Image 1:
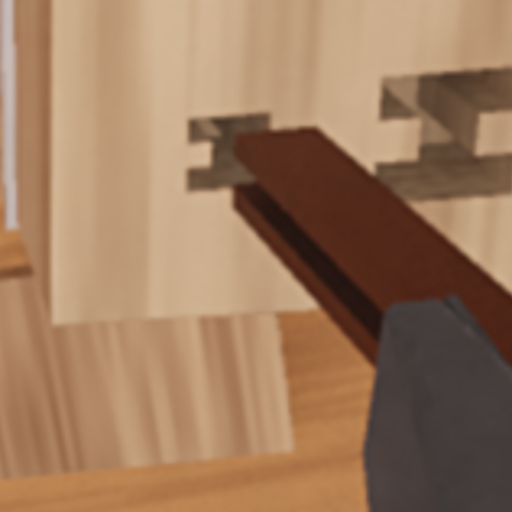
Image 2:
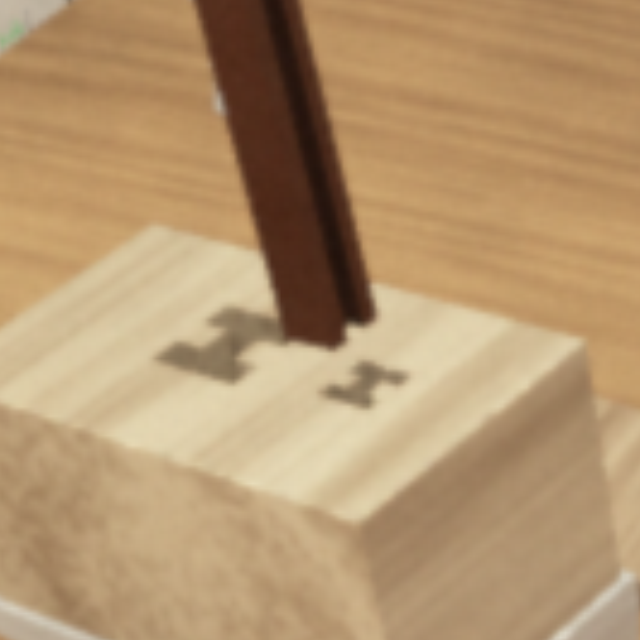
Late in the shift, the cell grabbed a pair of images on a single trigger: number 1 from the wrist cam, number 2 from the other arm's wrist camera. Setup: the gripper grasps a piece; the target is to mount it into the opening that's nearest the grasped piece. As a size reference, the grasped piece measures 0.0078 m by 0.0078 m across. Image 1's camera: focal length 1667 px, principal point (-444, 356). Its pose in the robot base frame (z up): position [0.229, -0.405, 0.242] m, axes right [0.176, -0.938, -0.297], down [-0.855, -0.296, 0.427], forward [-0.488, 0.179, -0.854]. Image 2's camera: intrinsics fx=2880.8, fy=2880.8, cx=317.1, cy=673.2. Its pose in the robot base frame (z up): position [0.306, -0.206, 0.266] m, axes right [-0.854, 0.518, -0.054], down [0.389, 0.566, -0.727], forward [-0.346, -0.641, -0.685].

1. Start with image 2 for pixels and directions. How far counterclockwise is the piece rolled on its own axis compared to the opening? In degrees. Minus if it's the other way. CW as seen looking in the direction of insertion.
0
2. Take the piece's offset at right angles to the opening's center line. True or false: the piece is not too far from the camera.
False
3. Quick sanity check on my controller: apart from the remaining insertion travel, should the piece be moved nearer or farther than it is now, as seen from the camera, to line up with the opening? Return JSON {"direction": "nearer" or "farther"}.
{"direction": "nearer"}
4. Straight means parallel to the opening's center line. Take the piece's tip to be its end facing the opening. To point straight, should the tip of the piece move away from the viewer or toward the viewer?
away
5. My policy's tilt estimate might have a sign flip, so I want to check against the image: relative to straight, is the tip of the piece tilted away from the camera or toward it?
The tip is tilted toward the camera.
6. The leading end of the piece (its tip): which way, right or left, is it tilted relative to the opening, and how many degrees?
Right, 2°
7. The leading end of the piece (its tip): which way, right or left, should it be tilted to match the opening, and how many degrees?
Left, 2°
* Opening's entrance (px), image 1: (227, 153)
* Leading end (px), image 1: (272, 165)
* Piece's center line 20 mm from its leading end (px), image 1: (344, 237)
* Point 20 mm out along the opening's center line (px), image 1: (278, 220)
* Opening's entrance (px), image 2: (364, 384)
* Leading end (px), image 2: (332, 331)
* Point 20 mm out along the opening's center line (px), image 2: (332, 230)
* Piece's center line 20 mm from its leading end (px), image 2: (291, 172)
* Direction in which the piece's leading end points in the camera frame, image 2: [0.23, 0.81, 0.54]
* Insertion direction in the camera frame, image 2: [0.19, 0.79, 0.59]
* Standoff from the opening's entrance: 6.8 mm
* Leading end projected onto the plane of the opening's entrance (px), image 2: (343, 382)
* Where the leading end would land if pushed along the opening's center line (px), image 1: (255, 144)
